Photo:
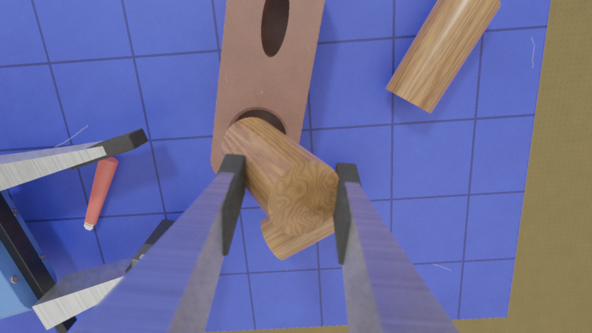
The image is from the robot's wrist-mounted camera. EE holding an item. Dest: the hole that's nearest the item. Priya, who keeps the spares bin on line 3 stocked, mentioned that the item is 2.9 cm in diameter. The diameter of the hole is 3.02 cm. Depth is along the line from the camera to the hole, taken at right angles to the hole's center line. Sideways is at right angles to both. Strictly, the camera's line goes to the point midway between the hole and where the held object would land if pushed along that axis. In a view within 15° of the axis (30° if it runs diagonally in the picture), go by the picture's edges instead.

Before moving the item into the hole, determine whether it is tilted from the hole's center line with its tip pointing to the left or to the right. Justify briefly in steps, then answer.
Tip at (250, 145)
50 mm back along its center line: (292, 186)
If it were straight, that would be at (232, 181)
The difference has a component of 56.4 px to the right
At about 2.67 px/mm, that's 56.4 / 2.67 = 21.1 mm
Its tail end leans asin(21.1 / 50) = 25° that way, so its tip points to the left
Final answer: Left
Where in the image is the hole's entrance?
(258, 137)
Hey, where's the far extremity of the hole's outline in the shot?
(247, 162)
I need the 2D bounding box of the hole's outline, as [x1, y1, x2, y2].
[230, 110, 286, 164]
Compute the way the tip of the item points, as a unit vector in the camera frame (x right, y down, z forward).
[-0.43, -0.36, 0.83]
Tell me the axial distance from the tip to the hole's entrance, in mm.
15.9
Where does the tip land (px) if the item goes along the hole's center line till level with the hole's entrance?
(253, 137)
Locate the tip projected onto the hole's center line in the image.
(254, 145)
